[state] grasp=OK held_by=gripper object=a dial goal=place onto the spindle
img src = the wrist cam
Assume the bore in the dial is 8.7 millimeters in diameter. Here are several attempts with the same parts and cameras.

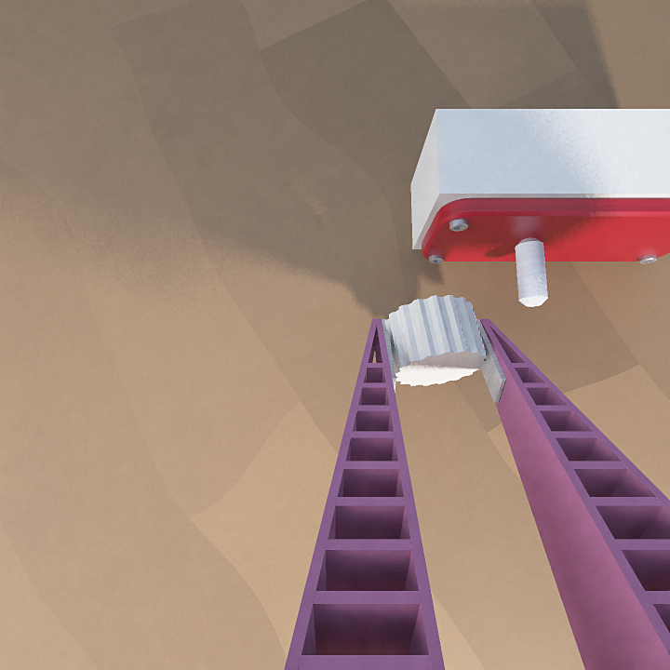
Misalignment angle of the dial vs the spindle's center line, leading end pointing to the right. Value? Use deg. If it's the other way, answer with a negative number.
-11
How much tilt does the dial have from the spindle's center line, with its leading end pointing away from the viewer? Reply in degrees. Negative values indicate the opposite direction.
13
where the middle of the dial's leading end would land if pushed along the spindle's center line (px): [427, 304]

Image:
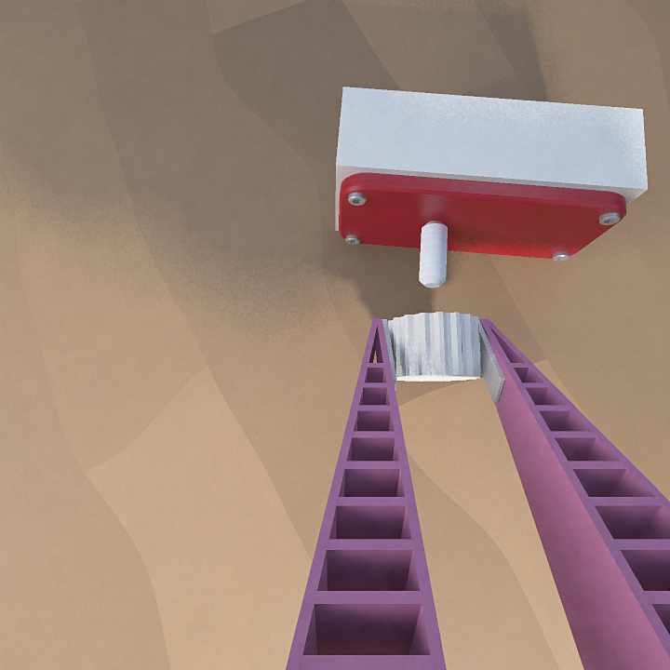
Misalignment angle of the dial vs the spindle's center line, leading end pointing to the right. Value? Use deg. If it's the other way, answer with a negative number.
-4
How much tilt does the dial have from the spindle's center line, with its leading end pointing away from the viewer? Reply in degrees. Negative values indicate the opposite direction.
-3
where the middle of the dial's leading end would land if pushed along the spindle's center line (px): [434, 283]
